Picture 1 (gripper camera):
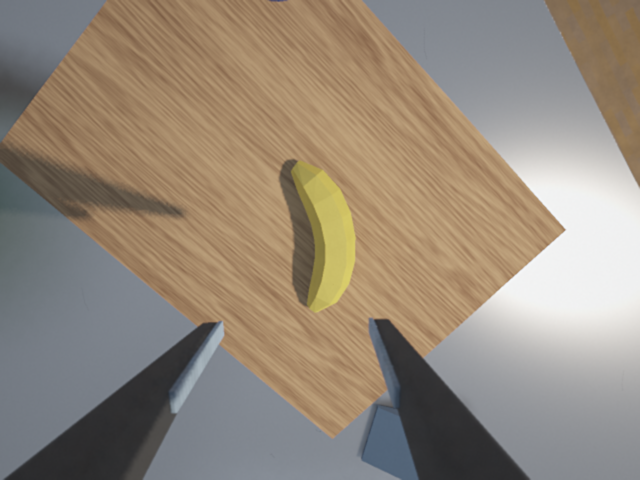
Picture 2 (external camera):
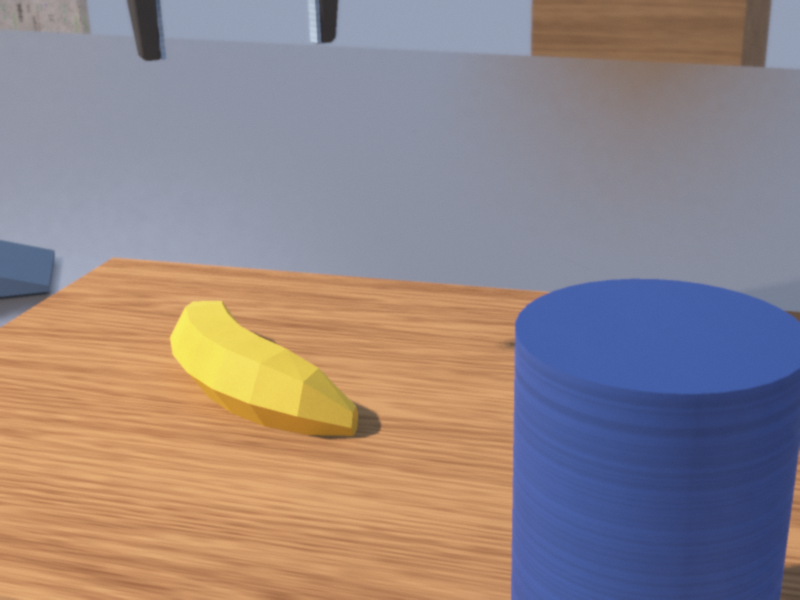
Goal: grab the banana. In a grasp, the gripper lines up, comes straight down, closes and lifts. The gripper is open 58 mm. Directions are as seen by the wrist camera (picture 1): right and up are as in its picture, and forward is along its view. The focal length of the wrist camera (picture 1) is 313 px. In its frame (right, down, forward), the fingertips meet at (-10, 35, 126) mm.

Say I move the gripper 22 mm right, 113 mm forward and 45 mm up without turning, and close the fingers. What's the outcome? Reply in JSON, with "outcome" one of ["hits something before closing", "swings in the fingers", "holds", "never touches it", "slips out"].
{"outcome": "holds"}
